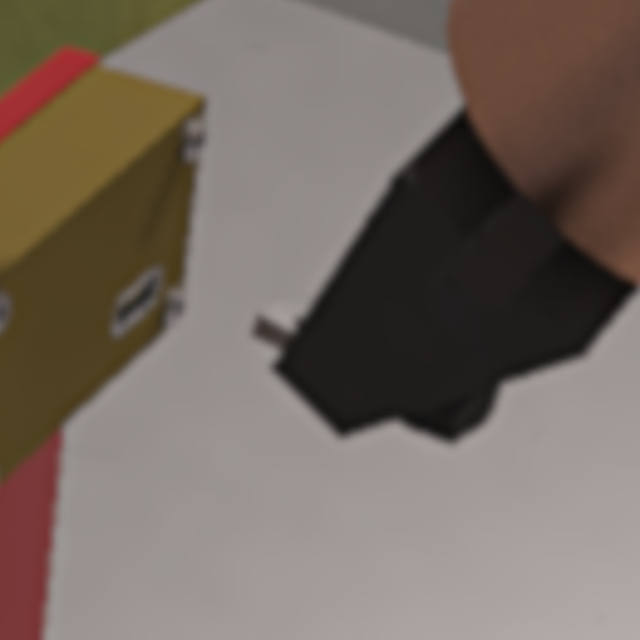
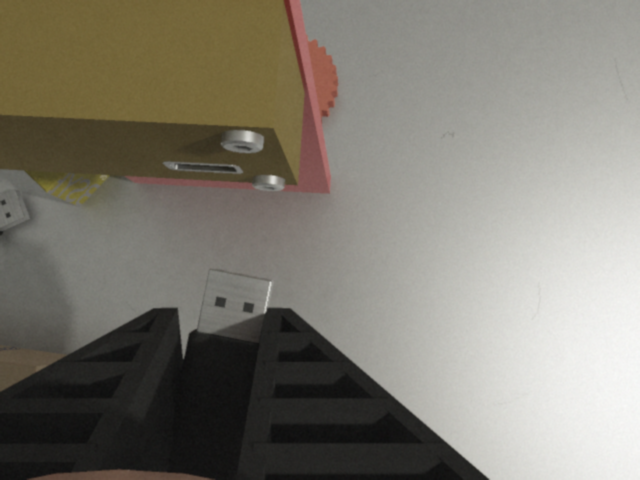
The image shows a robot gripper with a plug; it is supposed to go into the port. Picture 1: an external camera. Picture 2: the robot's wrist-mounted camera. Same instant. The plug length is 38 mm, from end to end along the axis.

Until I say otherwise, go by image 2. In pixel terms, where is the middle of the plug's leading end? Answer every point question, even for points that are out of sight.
[241, 274]
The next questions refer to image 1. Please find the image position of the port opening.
[137, 301]
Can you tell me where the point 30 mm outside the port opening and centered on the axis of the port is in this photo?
[303, 356]
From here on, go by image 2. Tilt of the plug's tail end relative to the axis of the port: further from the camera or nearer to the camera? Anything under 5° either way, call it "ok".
Further
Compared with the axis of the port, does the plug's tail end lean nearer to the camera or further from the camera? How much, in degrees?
6° further
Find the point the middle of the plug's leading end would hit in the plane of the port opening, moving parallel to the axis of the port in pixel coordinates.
[250, 169]
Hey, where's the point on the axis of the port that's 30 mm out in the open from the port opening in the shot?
[189, 323]
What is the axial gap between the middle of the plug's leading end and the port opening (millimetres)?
20.1
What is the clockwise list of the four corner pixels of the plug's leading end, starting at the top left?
[208, 268], [212, 267], [274, 280], [272, 280]
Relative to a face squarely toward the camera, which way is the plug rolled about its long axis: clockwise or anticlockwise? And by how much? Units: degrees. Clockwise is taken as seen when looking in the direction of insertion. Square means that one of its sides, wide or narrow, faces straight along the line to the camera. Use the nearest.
6° anticlockwise
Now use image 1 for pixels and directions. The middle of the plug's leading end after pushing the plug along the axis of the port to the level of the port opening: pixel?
[164, 275]
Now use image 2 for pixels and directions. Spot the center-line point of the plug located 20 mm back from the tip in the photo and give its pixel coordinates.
[220, 378]
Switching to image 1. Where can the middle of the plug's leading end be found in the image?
[274, 311]
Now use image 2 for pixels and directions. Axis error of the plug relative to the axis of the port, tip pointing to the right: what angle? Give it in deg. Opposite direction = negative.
7
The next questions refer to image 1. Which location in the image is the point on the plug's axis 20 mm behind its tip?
[377, 364]
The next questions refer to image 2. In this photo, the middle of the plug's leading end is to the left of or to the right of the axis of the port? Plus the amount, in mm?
8.9 mm right
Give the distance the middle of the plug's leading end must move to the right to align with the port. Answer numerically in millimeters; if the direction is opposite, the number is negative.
-8.9
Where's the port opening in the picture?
[203, 167]
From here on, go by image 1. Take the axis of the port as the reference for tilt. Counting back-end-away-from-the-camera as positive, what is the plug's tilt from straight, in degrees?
-4 degrees
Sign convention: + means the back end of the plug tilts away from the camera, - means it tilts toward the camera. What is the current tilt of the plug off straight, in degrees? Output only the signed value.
-4
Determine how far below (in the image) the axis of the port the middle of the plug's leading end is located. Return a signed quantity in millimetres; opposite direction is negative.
-5.4
